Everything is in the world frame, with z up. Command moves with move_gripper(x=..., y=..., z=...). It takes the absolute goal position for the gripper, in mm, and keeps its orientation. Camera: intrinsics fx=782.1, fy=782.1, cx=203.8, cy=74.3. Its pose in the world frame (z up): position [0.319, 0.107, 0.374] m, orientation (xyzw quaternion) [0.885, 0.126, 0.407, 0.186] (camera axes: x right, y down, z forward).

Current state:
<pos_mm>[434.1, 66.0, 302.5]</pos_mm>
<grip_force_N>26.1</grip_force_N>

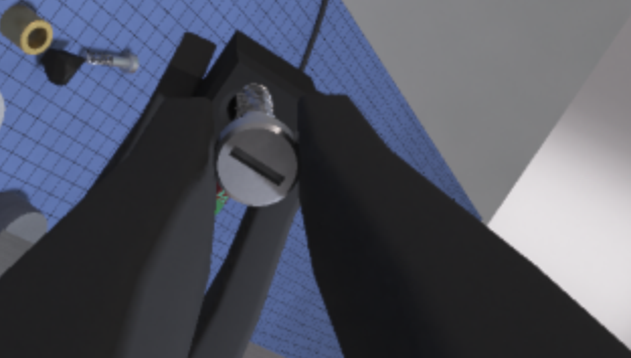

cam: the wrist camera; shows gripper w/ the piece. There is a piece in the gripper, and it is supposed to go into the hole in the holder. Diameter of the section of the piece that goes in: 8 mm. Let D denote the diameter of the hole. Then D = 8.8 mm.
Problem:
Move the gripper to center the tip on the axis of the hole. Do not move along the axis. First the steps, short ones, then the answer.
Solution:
Now at [434.1, 66.0, 302.5]
Move by [0.3, -6.0, 0.3]
x: 434.1 + 0.3 = 434.4
y: 66.0 - 6.0 = 60.0
z: 302.5 + 0.3 = 302.8
=> move_gripper(x=434.4, y=60.0, z=302.8)

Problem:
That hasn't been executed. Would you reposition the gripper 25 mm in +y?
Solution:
move_gripper(x=434.1, y=91.0, z=302.5)
